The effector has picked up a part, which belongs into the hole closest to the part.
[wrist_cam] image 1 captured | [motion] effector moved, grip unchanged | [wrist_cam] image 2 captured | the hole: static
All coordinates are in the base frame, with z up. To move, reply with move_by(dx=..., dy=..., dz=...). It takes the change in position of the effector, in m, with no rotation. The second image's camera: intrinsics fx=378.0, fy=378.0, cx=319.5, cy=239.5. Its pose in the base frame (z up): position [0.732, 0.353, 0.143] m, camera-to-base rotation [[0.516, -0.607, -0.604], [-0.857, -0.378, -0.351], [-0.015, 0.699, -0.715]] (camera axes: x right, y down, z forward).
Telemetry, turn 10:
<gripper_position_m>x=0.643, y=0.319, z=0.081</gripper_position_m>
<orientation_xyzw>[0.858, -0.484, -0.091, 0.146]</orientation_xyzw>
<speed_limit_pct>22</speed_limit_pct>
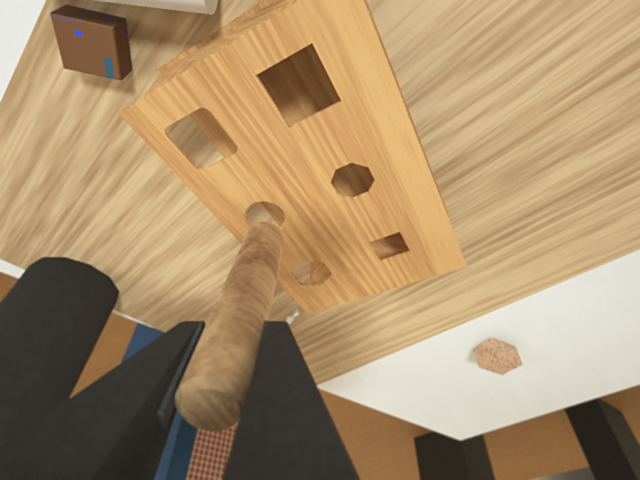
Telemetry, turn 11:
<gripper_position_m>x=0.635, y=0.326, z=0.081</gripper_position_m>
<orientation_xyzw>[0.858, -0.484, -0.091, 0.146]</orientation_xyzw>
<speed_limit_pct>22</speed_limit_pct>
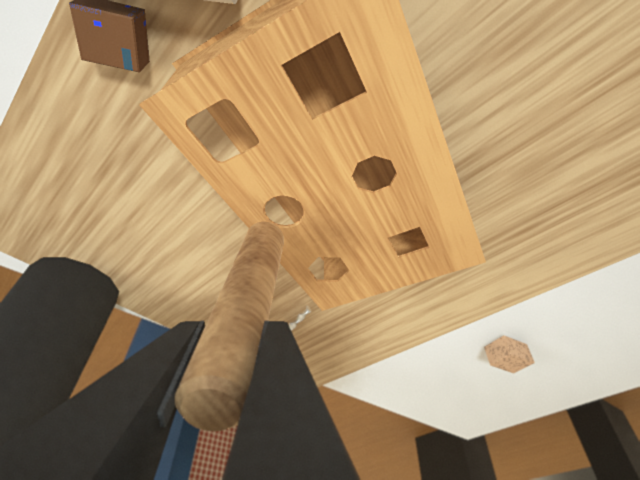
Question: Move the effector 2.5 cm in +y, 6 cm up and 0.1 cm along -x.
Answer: move_by(dx=-0.001, dy=0.025, dz=0.060)
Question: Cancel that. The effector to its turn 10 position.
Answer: move_by(dx=0.008, dy=-0.007, dz=0.000)
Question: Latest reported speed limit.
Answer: 22%
